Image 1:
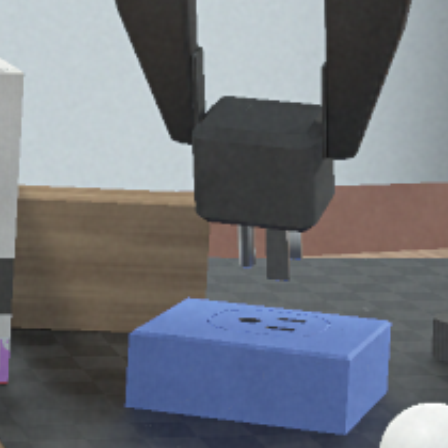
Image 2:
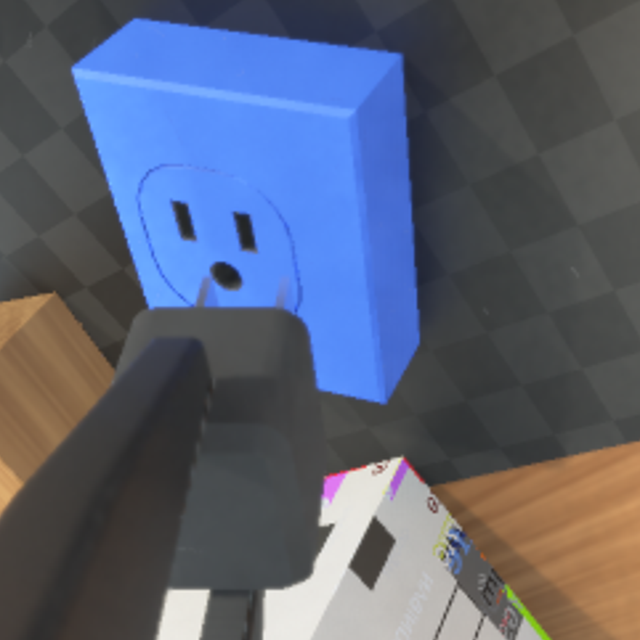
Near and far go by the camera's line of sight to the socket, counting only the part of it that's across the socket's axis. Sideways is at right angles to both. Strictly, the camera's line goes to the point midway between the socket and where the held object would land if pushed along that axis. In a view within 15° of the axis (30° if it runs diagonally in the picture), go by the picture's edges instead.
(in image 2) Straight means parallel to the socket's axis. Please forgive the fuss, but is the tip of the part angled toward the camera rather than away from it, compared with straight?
No
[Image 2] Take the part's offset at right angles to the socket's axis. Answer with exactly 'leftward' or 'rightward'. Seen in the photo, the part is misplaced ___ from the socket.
rightward
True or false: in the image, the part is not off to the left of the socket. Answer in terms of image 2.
True
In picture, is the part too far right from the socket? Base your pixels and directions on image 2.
Yes
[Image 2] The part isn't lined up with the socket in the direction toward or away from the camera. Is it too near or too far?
Too near
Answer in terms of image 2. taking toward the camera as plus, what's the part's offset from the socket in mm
+13.6 mm
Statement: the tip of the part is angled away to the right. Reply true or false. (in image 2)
false
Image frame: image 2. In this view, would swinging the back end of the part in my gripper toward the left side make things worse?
No
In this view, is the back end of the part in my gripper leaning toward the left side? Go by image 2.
No
